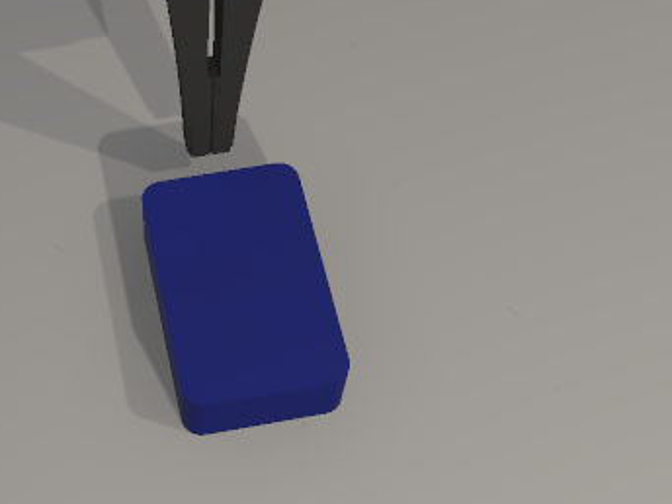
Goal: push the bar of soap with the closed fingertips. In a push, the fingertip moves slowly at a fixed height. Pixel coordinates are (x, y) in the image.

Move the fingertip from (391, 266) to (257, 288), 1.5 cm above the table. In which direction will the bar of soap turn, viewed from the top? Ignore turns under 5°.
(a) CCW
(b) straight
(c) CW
b
